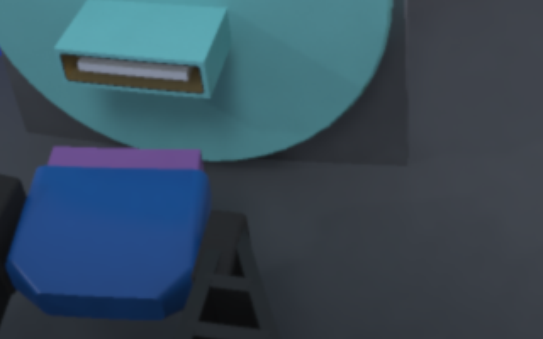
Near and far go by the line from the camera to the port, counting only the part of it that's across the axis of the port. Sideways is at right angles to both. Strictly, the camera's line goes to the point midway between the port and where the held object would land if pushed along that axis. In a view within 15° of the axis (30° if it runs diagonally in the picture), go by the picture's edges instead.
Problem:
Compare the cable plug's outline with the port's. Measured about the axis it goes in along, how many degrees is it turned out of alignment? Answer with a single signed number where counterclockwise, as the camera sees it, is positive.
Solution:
-2.0 degrees
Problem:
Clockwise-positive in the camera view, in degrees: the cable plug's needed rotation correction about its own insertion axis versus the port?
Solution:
-2.0°
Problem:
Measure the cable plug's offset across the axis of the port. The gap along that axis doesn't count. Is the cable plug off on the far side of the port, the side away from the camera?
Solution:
Yes
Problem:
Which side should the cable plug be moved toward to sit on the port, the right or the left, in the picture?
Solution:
left
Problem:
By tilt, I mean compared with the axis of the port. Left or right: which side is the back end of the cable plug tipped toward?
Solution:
Right
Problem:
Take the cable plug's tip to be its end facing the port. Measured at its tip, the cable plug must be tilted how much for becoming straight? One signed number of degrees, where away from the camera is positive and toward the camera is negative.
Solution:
-7.2°
